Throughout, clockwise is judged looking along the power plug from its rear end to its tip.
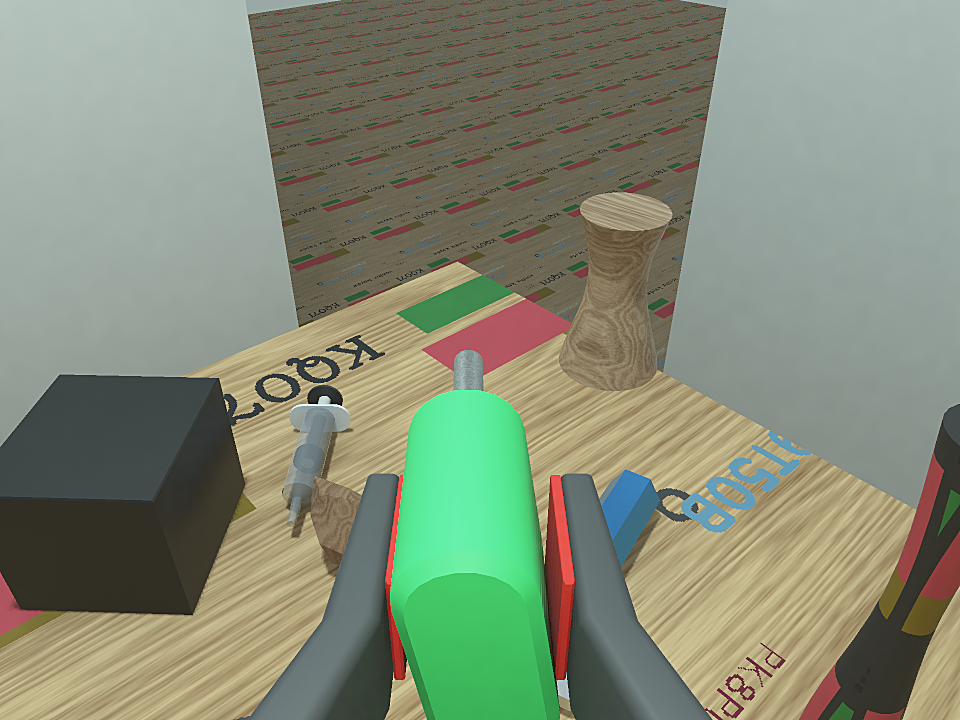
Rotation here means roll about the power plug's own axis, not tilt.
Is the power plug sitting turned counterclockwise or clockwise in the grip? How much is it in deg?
9° counterclockwise
